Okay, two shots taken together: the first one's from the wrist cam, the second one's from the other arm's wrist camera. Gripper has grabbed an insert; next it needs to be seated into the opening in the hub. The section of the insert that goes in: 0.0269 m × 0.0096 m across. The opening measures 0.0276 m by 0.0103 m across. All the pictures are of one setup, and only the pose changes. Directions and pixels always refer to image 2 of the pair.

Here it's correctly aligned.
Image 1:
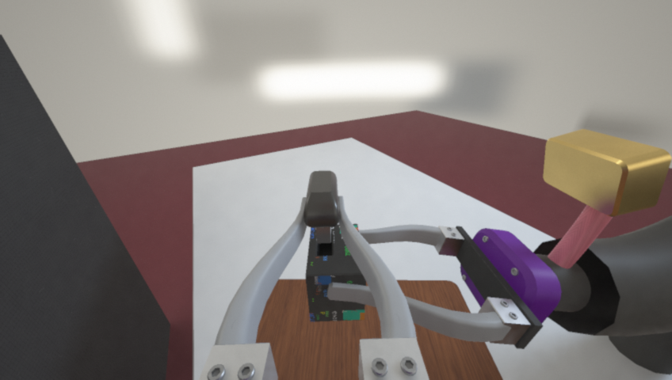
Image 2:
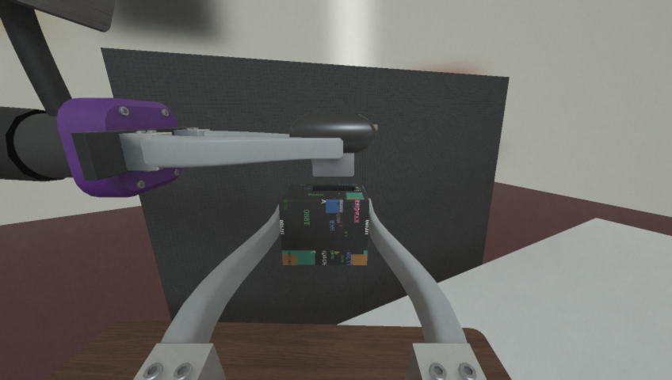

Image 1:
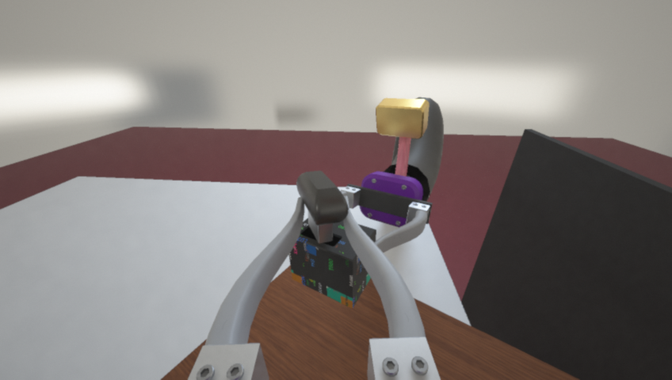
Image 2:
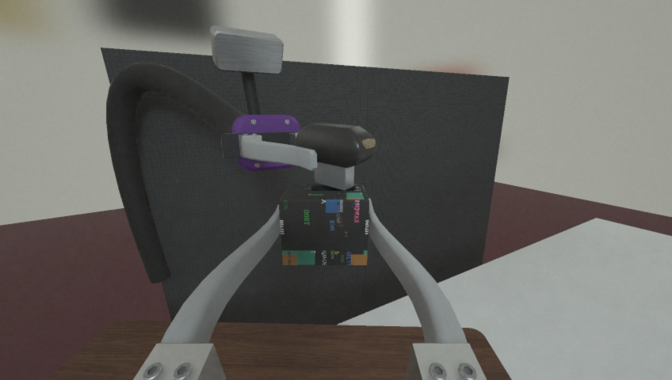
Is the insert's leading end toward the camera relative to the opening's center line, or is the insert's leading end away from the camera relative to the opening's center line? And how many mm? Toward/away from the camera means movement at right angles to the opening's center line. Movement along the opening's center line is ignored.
0.0 mm

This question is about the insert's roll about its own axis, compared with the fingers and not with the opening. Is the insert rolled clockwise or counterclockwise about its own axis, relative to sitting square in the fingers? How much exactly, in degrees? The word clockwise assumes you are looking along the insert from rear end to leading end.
18.9 degrees counterclockwise

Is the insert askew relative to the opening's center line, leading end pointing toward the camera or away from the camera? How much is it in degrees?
4.9 degrees away

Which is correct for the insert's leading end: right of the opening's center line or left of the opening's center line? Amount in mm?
0.3 mm right

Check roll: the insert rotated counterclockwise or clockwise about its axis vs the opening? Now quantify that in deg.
39.1 degrees clockwise
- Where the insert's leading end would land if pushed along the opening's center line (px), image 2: (333, 188)
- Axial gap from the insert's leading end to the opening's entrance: 2.6 mm
